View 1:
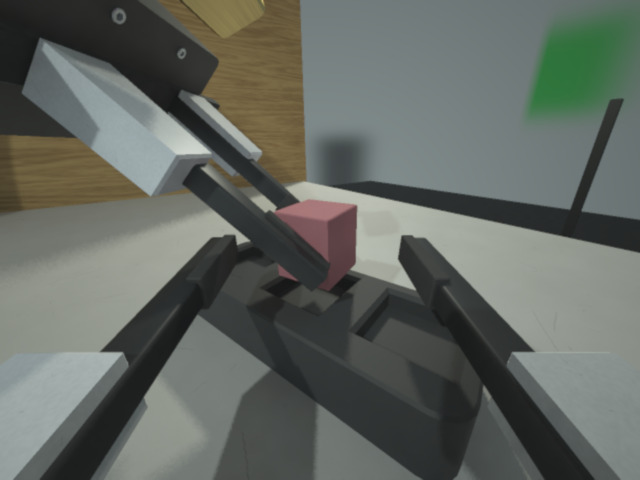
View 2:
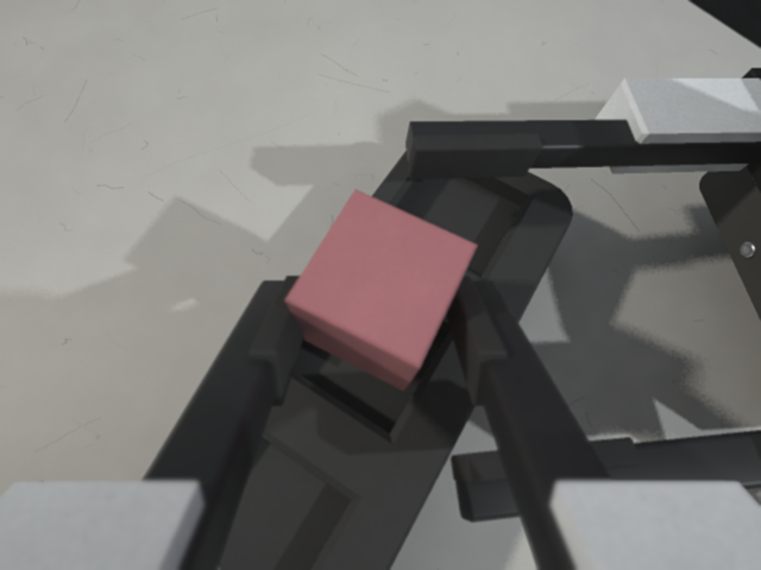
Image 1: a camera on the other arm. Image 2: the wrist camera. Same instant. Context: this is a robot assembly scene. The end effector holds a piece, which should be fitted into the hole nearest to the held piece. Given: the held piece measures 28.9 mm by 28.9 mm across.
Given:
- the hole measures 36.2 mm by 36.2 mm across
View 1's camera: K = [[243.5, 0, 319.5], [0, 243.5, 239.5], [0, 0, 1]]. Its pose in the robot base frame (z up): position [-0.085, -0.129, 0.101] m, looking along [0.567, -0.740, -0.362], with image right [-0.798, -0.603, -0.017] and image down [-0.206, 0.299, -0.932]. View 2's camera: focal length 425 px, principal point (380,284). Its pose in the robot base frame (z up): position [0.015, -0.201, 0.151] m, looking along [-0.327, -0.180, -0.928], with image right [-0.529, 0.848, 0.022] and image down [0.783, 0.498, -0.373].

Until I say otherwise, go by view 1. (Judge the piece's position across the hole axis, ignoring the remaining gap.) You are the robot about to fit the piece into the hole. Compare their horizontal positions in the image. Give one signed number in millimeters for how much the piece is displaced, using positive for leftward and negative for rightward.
-4.0 mm
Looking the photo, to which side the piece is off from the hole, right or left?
Right
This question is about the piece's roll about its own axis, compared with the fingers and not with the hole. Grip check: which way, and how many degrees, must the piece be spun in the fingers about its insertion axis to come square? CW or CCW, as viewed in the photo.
CCW 27°
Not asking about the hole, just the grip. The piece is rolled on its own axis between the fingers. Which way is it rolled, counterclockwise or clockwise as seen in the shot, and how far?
Clockwise, 27°
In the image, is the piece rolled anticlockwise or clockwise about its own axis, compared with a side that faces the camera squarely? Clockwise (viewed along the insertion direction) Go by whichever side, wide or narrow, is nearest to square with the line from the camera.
Clockwise
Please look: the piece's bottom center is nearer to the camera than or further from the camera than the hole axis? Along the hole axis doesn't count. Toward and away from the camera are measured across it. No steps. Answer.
Nearer
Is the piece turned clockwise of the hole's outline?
No.
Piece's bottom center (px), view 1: (318,270)
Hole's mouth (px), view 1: (311,283)
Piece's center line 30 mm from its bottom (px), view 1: (316,214)
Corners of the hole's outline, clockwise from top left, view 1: (264,287), (307,262), (357,279), (317,312)
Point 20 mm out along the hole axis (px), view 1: (310,249)
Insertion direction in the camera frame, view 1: [0.02, 0.93, 0.36]
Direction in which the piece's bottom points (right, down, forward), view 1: [0.03, 0.93, 0.38]
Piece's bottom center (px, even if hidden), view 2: (378,318)
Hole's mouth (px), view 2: (369,342)
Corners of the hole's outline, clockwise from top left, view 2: (351,264), (453,324), (390,433), (281,362)
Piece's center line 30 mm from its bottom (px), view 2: (384,277)
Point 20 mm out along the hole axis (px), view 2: (369,322)
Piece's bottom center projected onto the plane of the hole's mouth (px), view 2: (378,328)
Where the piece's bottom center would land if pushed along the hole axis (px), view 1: (319,285)
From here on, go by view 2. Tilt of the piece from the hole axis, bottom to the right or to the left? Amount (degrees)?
Left, 1 deg
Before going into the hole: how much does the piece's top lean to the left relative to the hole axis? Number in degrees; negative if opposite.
-1
